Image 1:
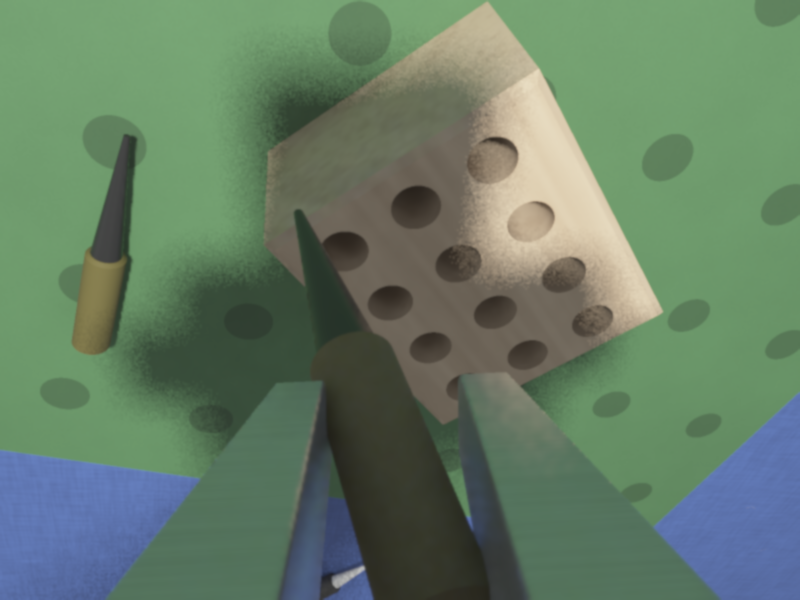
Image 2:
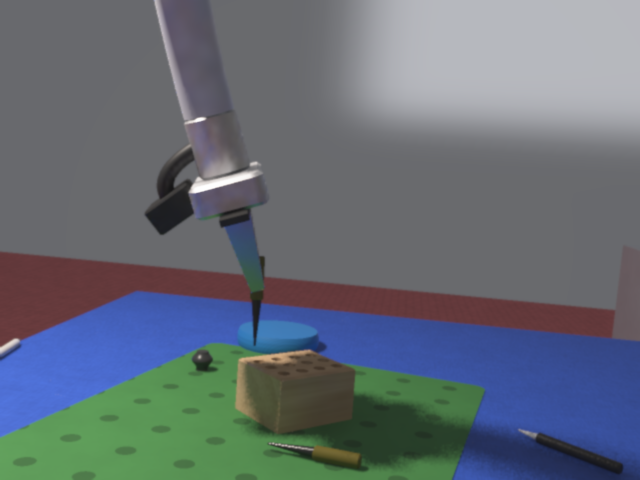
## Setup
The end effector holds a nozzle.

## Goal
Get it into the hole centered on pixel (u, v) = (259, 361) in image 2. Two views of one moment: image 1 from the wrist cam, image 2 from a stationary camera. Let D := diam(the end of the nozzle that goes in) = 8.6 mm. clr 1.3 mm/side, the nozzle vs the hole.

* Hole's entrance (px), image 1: (492, 160)
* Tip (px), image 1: (298, 213)
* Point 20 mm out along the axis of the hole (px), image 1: (517, 210)
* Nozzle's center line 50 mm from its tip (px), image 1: (374, 425)
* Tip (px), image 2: (254, 345)
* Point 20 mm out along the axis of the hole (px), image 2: (260, 339)
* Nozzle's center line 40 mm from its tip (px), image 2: (256, 297)
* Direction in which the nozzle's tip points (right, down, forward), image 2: [-0.04, 1.00, -0.06]
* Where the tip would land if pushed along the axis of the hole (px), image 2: (252, 374)
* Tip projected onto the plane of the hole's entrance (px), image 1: (297, 147)
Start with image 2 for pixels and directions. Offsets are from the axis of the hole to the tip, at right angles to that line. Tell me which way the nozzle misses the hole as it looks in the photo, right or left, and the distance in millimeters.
Left, 5.0 millimeters
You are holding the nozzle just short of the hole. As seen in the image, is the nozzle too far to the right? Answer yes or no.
No
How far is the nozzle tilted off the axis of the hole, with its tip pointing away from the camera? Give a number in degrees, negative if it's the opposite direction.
-10
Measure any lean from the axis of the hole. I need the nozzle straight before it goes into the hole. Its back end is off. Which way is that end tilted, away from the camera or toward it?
Away from the camera.
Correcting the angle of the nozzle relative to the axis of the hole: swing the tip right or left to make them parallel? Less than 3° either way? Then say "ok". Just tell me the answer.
ok
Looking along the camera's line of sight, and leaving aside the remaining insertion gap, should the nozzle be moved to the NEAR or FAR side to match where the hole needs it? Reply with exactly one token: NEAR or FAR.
FAR
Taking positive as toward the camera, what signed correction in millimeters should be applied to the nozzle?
-40.8 mm
